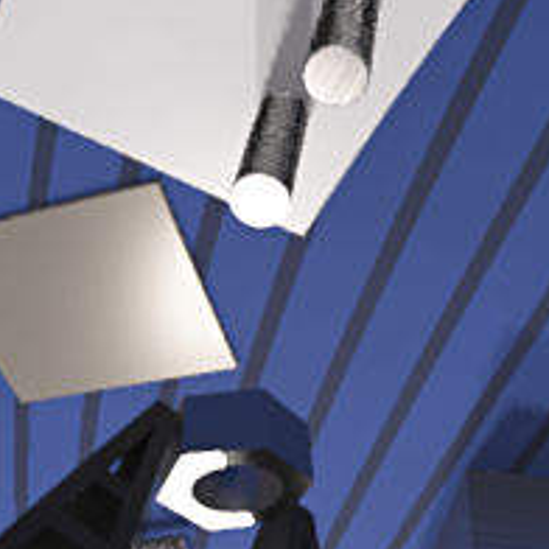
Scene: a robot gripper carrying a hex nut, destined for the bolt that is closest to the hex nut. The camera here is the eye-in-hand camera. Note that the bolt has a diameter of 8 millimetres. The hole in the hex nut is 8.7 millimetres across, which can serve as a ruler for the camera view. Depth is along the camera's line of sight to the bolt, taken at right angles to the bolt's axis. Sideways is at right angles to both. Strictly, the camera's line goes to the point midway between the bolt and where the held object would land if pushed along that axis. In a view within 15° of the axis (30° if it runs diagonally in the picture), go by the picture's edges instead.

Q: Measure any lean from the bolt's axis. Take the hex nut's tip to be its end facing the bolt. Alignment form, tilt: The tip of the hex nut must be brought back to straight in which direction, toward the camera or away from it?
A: The tip must be brought back 4° away from the camera.
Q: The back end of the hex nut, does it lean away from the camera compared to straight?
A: Yes
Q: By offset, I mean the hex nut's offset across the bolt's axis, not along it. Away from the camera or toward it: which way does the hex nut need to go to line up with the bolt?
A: toward
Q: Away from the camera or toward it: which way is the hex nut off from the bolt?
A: away
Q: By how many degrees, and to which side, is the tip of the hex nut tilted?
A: 10° to the left
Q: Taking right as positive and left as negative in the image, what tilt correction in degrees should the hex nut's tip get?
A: 10°
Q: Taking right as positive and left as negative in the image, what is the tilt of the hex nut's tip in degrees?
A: -10°
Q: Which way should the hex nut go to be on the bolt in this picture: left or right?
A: left
